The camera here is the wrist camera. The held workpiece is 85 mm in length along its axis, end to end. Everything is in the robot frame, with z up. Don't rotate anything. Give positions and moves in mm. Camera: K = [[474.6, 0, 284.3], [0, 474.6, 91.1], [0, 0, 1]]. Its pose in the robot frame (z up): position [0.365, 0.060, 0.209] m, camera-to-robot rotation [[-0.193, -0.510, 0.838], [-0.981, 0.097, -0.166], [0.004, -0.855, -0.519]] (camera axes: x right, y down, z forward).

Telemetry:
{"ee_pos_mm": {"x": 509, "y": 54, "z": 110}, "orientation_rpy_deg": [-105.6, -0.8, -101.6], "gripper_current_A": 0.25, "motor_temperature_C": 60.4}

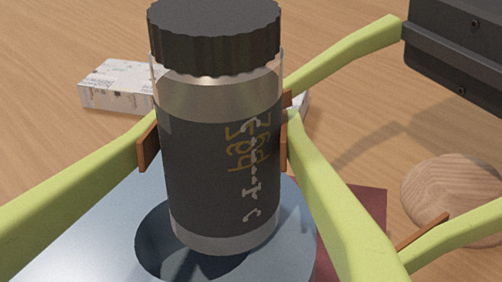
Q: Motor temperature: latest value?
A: 60.4 C

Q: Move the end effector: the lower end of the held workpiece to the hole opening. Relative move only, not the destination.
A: {"x": -5, "y": 11, "z": -2}
